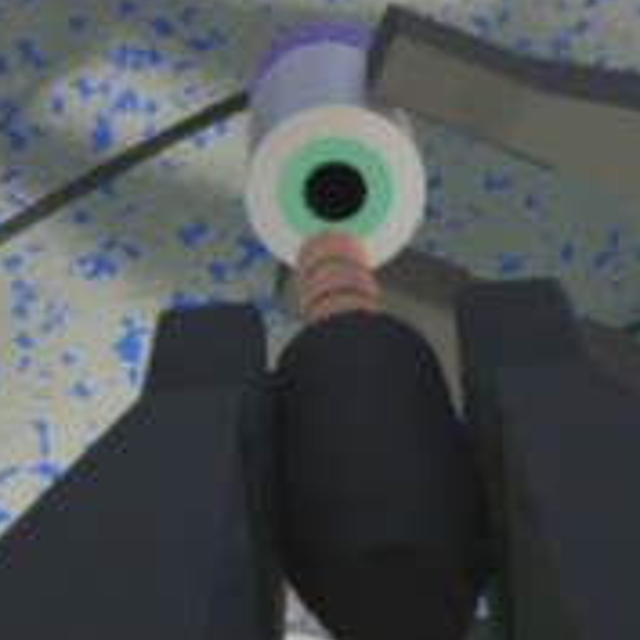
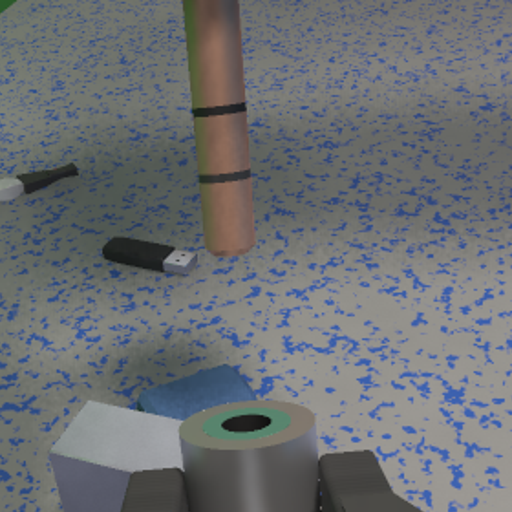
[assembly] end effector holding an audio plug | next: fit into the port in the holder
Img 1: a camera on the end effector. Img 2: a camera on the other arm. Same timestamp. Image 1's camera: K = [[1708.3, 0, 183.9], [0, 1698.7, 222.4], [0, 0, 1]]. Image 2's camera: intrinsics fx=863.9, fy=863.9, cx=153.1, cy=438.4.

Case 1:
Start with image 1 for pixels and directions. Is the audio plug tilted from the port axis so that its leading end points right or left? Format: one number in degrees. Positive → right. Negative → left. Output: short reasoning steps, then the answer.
Leading end at (331, 258)
50 mm back along its center line: (382, 520)
If it were straight, that would be at (358, 522)
The difference has a component of 24.7 px right
At about 16.33 px/mm, that's 24.7 / 16.33 = 1.5 mm
Its back end leans asin(1.5 / 50) = 2° that way, so its leading end points left
Answer: -2

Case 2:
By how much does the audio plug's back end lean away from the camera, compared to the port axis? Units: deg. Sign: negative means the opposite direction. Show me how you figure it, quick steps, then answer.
Leading end at (331, 258)
50 mm back along its center line: (382, 520)
If it were straight, that would be at (358, 522)
The difference has a component of 0.7 px away from the camera
At about 14.53 px/mm, that's 0.7 / 14.53 = 0.0 mm
Its back end leans asin(0.0 / 50) = 0° that way
Answer: 0

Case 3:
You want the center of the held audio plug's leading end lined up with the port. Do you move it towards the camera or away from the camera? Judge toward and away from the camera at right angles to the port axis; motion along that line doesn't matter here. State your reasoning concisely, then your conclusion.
Image 1: leading end at (331, 258), port at (335, 191)
Image 2: leading end at (230, 253), port at (246, 423)
Let g be the gap along the axis, d the offset away from image 1's camera, and s the offset to the right in image 1
s ≈ -1.1 mm
In image 1 it looks 5.9 mm out along the axis: 0.29 g + 0.96 d + 0.01 s = 5.9
In image 2 it looks 21.5 mm out along the axis: 0.94 g - 0.17 d - 0.31 s = 21.5
Solving: g = 22.4 mm, d = -0.6 mm
Answer: Away
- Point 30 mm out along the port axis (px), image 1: (347, 293)
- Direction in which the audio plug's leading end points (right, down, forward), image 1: [0.02, -0.30, 0.95]
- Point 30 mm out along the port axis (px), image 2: (224, 192)
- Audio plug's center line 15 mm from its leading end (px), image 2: (220, 127)
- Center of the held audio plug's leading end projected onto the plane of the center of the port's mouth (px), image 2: (246, 420)
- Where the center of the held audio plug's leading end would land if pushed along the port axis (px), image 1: (323, 186)

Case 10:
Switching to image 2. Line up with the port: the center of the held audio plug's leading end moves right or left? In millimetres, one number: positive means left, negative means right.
0.1
